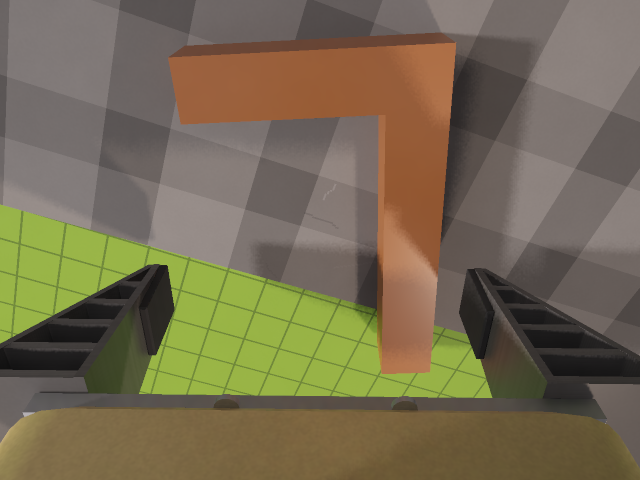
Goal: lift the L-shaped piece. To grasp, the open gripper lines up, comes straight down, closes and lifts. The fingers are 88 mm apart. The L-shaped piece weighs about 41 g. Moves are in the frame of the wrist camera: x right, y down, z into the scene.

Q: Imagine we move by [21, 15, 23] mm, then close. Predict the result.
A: It's held firmly, and lifts cleanly.

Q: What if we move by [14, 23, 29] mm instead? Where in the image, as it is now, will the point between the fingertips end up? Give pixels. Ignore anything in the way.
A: [357, 344]

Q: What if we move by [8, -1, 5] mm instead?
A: [343, 285]

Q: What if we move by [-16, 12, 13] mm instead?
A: [267, 321]

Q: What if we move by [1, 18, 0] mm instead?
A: [320, 348]

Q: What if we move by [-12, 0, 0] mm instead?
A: [278, 289]

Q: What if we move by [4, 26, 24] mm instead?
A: [327, 357]
